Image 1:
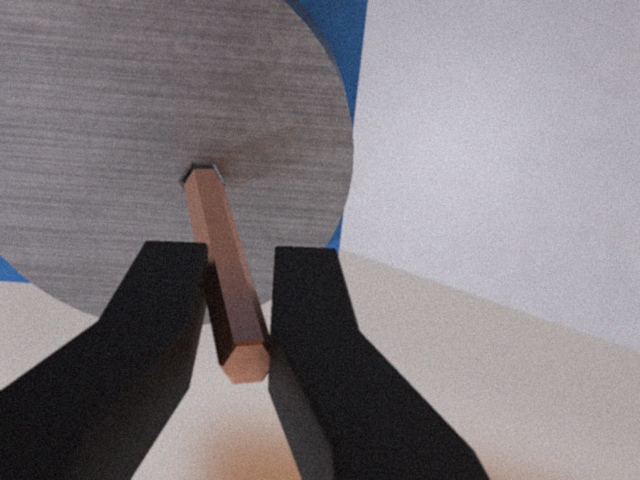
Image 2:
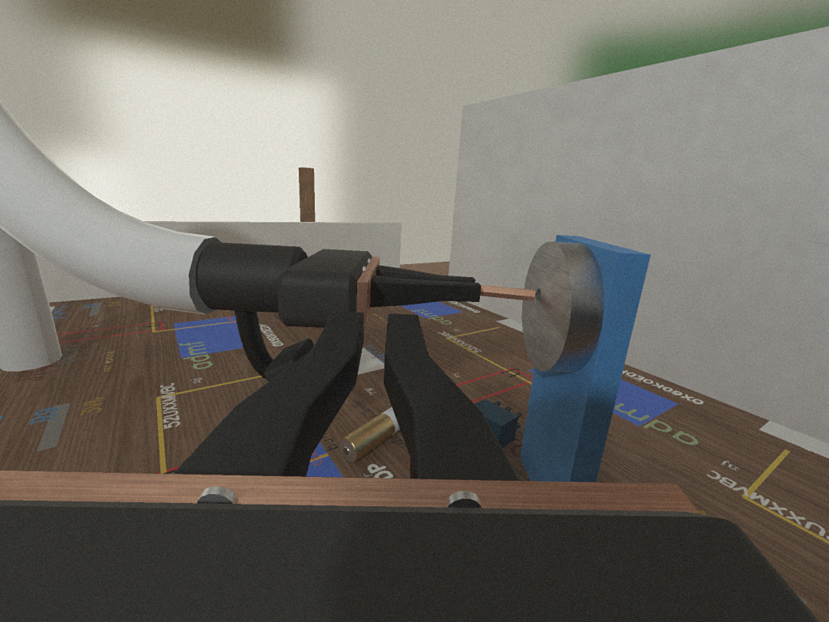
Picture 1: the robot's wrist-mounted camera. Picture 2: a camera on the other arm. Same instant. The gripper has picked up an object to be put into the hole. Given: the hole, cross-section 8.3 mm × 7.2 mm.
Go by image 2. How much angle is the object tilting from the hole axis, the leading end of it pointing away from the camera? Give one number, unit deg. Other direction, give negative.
-11
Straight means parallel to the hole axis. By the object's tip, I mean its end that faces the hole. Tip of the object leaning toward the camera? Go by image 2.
Yes
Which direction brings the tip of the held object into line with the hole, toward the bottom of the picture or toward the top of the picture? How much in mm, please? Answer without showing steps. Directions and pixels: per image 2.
0.4 mm up
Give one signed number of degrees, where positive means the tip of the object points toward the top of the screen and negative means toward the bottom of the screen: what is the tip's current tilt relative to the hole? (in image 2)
-3
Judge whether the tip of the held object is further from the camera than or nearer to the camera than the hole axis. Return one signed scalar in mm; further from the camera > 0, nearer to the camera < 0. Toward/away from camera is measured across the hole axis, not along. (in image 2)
+0.6
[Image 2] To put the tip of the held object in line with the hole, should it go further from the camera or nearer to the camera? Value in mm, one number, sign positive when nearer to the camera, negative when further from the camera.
+0.6
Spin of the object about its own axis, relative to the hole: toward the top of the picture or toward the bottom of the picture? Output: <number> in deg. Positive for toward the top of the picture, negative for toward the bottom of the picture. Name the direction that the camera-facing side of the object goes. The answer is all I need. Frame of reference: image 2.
+2
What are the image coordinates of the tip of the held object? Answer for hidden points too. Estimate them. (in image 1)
(203,184)
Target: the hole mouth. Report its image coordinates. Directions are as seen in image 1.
(202,182)
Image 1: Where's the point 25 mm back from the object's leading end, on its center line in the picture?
(217,238)
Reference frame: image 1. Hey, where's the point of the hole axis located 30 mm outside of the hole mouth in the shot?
(182,246)
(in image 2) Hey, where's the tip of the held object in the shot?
(535,295)
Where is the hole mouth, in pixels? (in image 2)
(538,295)
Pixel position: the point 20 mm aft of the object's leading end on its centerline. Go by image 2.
(504,292)
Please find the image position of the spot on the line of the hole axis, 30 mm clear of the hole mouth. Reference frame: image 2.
(493,293)
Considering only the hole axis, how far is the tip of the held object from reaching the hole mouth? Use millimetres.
2.0 mm
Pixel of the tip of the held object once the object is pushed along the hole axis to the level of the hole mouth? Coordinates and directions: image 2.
(538,295)
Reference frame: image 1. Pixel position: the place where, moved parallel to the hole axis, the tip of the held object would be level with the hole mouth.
(204,180)
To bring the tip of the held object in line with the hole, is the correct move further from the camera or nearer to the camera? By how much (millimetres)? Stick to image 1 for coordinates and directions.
0.6 mm further
